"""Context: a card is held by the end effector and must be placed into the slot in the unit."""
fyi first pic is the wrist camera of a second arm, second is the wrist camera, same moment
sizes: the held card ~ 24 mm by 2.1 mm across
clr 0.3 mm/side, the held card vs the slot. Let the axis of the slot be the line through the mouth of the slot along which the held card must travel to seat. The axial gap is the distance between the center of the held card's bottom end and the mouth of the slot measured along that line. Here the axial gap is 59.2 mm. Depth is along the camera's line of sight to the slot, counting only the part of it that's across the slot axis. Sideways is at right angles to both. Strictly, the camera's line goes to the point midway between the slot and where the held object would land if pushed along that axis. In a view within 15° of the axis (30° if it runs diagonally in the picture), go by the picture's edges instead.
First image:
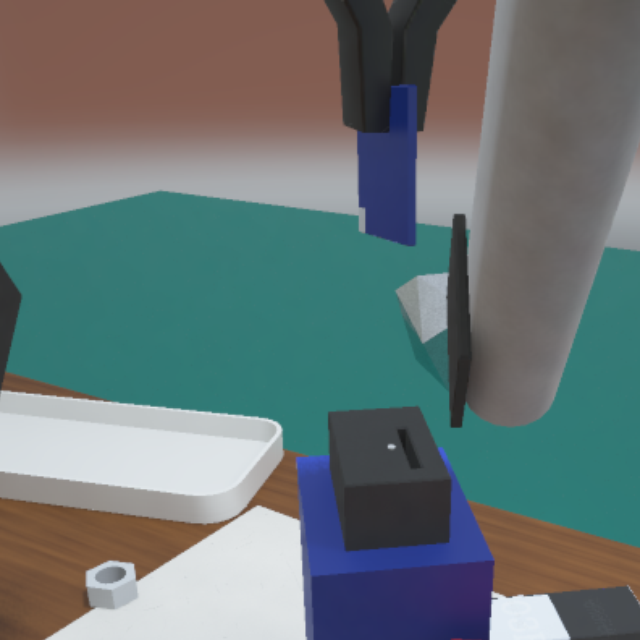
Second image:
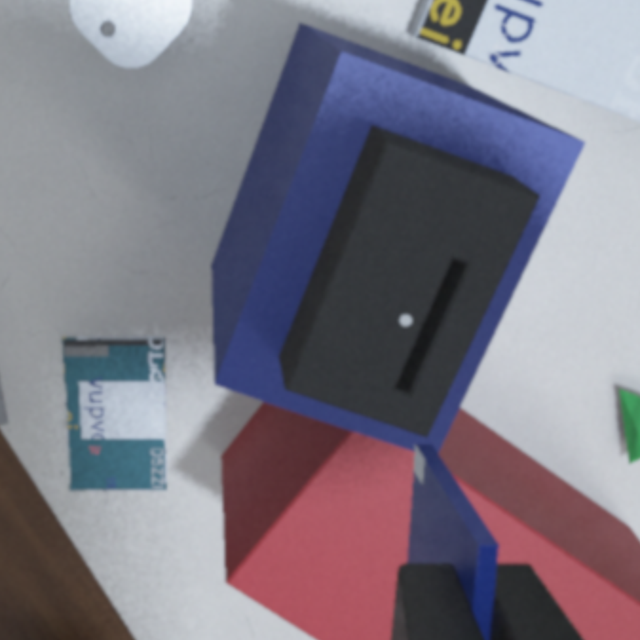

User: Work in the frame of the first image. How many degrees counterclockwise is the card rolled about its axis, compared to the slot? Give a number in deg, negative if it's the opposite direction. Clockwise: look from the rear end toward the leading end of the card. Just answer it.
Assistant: +19
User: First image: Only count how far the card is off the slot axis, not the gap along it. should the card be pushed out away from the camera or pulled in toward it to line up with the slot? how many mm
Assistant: pushed out away from the camera, 13.7 mm
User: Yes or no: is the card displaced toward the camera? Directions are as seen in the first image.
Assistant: Yes
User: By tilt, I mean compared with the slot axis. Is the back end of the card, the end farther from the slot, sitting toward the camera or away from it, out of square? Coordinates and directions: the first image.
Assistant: Away from it
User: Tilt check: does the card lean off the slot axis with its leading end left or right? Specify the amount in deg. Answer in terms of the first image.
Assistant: 0 degrees
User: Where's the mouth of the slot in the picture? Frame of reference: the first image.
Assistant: (408, 446)
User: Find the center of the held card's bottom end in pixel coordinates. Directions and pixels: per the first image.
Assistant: (386, 238)
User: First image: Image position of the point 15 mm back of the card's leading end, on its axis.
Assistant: (385, 169)
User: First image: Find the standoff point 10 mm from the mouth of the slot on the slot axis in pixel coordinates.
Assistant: (408, 412)
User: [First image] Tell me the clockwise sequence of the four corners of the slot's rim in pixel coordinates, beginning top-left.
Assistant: (396, 427), (405, 427), (421, 467), (411, 468)
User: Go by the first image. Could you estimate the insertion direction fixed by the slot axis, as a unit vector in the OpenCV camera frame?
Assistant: [0.00, 0.90, 0.44]
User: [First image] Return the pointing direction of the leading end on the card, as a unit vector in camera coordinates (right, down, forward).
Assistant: [0.00, 0.93, 0.37]
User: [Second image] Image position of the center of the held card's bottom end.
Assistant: (416, 532)
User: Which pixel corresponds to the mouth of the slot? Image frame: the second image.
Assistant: (430, 328)
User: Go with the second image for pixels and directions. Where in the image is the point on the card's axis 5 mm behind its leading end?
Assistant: (424, 547)
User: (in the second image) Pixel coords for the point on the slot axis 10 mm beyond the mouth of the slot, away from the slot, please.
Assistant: (441, 346)
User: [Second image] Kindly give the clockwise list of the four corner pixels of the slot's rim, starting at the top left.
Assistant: (453, 259), (468, 264), (409, 394), (395, 389)
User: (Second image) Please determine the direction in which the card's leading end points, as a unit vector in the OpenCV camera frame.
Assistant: [0.00, -0.32, 0.95]
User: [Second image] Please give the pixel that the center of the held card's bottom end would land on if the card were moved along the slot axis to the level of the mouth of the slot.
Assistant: (360, 379)
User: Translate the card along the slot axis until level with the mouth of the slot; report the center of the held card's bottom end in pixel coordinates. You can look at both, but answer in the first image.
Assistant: (386, 470)
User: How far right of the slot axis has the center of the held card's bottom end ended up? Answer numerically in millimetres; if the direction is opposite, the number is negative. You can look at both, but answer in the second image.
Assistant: -14.6
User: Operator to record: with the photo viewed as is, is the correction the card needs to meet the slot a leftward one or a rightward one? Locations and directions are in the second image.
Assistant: Rightward
